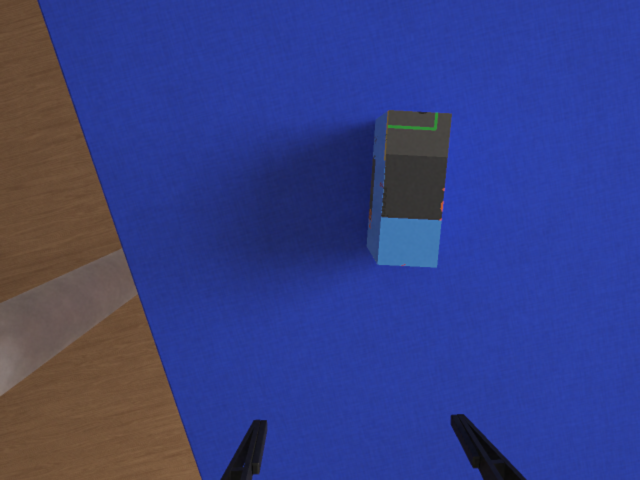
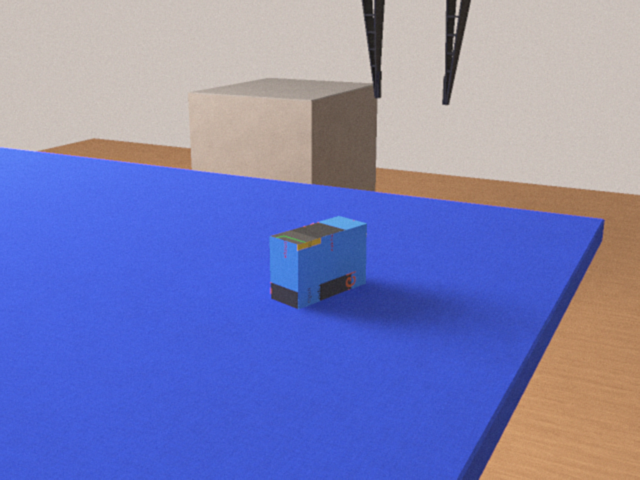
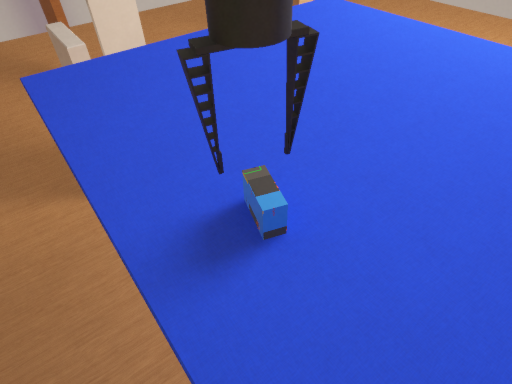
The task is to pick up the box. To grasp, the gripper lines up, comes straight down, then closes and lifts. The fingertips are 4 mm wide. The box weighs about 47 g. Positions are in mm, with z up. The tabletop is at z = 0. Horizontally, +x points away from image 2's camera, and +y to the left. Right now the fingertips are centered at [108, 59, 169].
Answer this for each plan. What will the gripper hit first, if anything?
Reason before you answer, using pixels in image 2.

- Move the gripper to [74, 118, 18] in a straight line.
Path of the gripper's tip: [410, 101] to [344, 273]
Height above the table: 169 mm to 18 mm
After 121 mm, a finger hits the box at [333, 220].
Answer: The box
